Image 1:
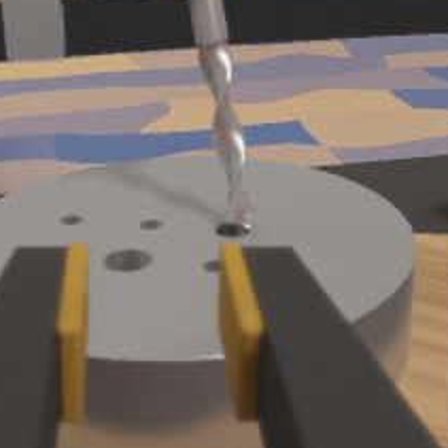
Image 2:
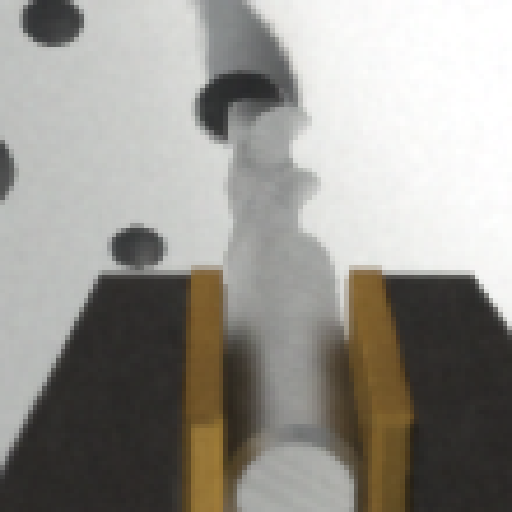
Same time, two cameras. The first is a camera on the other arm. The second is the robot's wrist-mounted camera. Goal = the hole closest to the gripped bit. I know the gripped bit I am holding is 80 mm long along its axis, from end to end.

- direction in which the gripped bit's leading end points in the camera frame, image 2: [0.00, -0.28, 0.96]
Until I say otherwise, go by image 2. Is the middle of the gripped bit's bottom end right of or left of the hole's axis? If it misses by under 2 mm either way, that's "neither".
right
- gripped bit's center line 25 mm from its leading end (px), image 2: (274, 197)
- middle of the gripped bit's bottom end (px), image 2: (268, 118)
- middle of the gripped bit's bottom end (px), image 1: (242, 220)
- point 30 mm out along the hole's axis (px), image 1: (228, 112)
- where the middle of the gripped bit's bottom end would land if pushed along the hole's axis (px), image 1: (242, 227)
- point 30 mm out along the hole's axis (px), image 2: (245, 321)
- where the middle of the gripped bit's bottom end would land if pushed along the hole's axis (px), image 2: (268, 107)
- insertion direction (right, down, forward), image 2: [-0.01, -0.61, 0.79]
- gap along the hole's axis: 2 mm
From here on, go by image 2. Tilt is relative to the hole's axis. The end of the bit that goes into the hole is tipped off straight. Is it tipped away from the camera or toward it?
away
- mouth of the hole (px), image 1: (232, 229)
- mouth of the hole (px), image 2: (240, 110)
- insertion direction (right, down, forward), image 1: [0.06, 0.93, 0.35]
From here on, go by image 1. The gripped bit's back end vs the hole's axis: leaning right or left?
left
